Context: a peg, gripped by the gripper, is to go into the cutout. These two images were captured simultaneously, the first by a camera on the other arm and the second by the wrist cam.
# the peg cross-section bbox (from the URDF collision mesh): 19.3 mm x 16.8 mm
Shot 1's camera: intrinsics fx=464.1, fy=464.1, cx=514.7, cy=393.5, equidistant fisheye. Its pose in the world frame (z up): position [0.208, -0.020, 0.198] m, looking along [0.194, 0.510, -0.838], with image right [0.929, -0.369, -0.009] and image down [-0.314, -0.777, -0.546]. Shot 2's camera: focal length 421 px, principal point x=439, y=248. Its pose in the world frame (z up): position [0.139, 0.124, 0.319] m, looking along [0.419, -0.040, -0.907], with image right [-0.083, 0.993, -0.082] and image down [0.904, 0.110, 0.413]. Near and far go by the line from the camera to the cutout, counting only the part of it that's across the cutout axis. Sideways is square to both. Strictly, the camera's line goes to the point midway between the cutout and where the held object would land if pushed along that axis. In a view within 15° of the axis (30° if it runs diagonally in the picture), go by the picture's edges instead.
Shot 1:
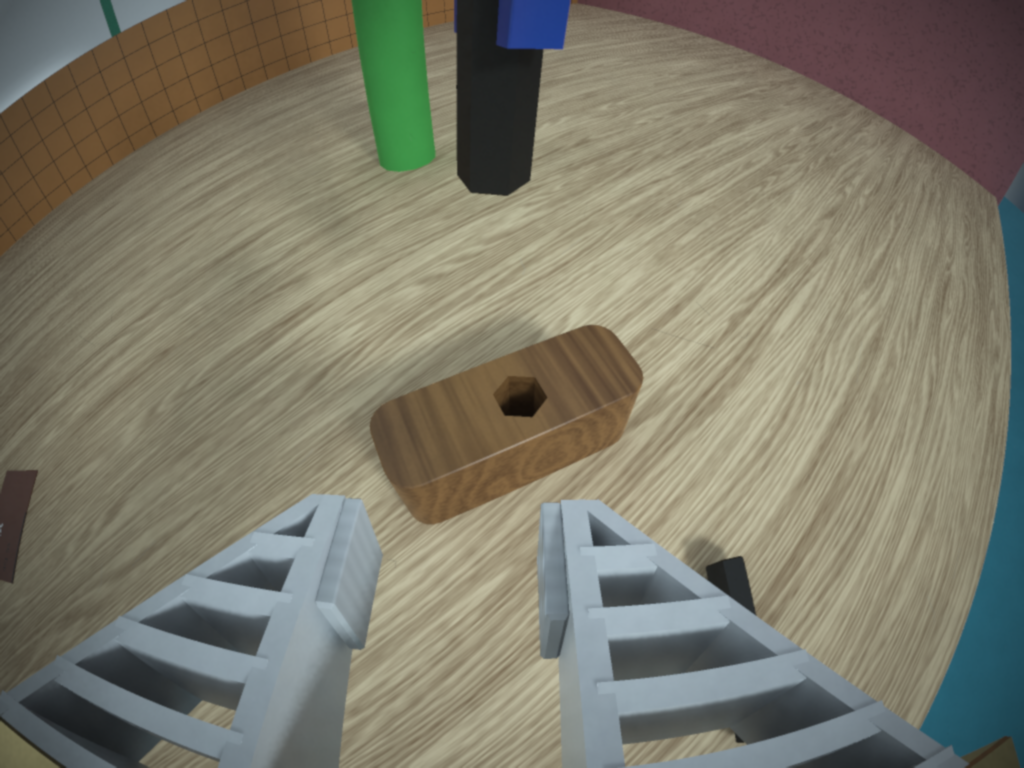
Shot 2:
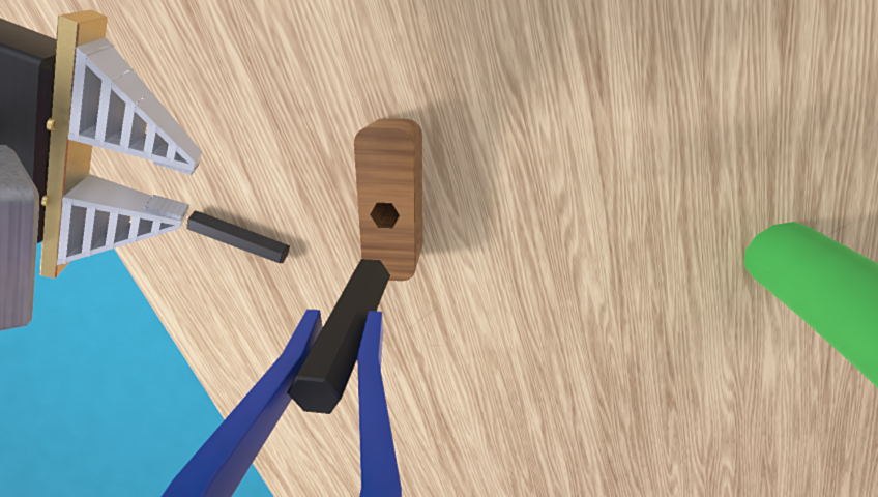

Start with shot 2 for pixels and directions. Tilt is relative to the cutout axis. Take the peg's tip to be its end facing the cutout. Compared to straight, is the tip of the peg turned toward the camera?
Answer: Yes

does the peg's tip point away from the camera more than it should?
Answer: no

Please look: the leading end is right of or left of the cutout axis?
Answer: Right

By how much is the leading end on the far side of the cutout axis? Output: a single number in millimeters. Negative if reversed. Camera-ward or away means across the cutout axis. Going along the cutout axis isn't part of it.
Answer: -7.2

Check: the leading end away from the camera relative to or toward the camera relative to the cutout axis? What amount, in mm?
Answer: Toward, 7.2 mm
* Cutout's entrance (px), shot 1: x=520, y=395
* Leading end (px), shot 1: x=493, y=179
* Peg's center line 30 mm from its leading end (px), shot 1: x=498, y=73
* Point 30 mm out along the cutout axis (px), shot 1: x=520, y=348
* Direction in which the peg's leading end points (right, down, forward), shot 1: [-0.06, 0.55, 0.83]
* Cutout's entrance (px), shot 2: x=384, y=215
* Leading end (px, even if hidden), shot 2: x=372, y=273
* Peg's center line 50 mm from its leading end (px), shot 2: x=341, y=338
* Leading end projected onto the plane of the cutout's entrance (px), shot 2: x=401, y=213
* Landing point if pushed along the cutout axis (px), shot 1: x=503, y=376

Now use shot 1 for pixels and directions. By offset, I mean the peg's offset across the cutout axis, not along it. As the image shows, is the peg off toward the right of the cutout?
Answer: No

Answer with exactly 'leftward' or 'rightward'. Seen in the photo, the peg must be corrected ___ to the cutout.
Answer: rightward
